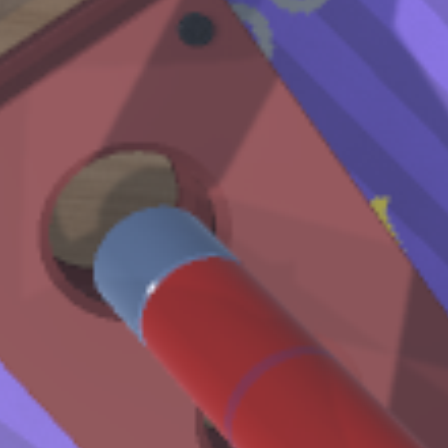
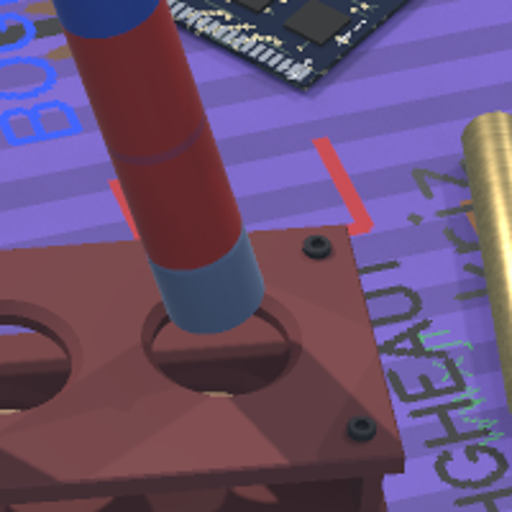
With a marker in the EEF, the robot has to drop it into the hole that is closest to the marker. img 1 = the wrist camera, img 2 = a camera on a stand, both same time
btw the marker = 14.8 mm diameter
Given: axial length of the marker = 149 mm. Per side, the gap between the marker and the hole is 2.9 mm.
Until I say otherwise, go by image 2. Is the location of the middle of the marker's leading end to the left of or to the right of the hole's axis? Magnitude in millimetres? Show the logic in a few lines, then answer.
Leading end at [216, 300], hole at [221, 338]
Gap along the axis ≈ 6.9 mm
Pushed straight in, it lands at [214, 334]
Its miss has a component of 7.4 px to the left
Scale that way ≈ 6.8 px/mm
Offset = 7.4 / 6.8 = 1.1 mm
So: left, 1.1 mm
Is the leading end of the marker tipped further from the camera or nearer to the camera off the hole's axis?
further
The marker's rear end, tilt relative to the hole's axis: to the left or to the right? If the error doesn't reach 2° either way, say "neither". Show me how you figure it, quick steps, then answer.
Leading end at [216, 300]
50 mm back along its center line: [131, 60]
If it were straight, that would be at [234, 39]
The difference has a component of 101.6 px to the left
At about 7.26 px/mm, that's 101.6 / 7.26 = 14.0 mm
Its rear end leans asin(14.0 / 50) = 16° that way, so its leading end points to the right
So: left
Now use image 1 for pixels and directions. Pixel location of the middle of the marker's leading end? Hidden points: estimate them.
[149, 256]
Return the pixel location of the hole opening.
[137, 232]
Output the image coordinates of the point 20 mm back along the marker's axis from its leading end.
[220, 332]
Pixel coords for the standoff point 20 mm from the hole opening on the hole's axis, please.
[178, 273]
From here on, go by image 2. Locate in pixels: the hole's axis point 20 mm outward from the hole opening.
[228, 239]
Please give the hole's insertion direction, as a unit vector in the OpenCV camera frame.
[0.00, 0.68, 0.73]
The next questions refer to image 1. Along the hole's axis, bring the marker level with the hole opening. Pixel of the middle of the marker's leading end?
[136, 242]
